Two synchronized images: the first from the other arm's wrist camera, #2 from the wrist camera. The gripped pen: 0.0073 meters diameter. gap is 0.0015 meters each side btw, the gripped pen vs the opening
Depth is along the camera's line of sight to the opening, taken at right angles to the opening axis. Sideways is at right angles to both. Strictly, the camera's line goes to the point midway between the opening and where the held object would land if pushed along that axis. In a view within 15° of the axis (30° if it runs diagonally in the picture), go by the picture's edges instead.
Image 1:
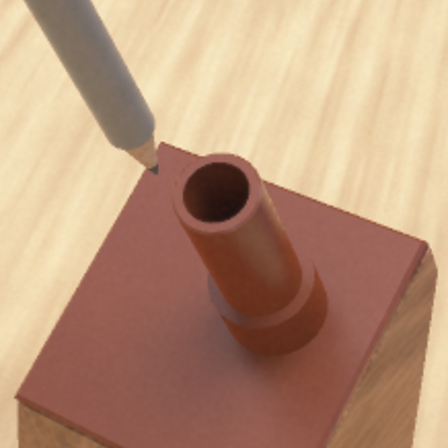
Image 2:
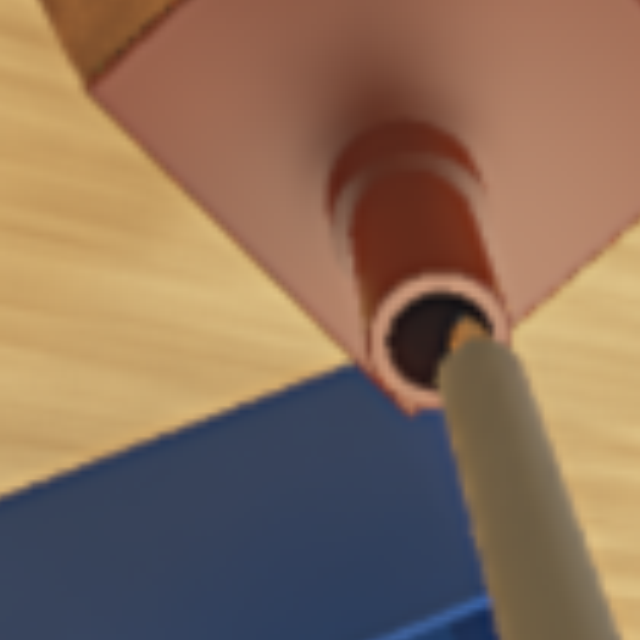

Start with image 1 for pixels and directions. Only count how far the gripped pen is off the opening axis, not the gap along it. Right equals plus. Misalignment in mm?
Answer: -6 mm
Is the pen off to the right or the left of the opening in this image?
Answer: The left
